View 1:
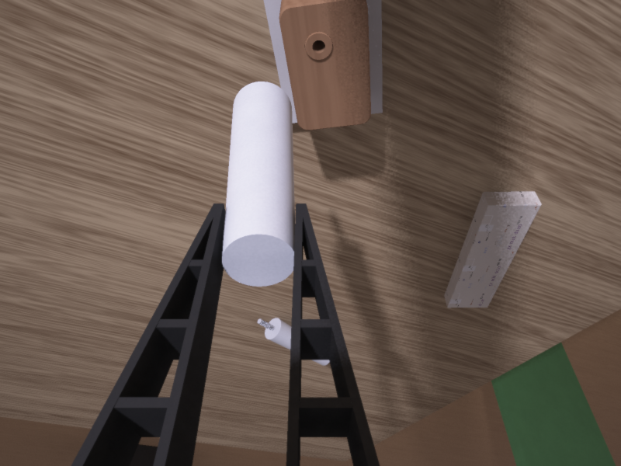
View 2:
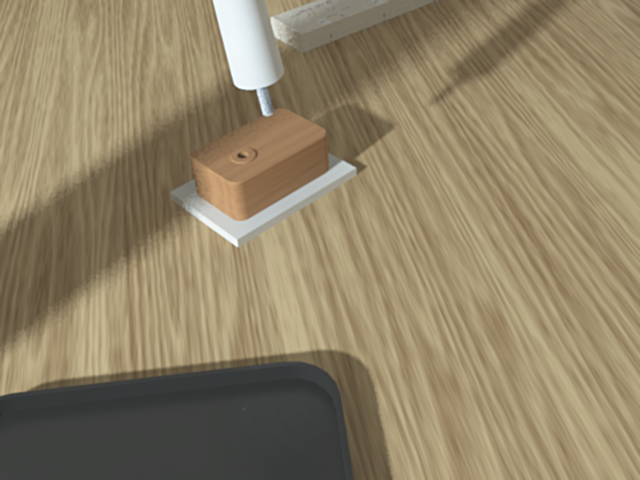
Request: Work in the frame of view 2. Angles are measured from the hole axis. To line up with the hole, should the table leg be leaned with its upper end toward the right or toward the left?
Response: Its upper end should be leaned toward the right.
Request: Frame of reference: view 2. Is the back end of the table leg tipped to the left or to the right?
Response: left
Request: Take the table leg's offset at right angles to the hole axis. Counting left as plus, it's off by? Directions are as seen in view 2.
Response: -16.8 mm
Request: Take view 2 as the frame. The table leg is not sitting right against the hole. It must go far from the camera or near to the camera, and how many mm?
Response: Far from the camera, by 22.1 mm.
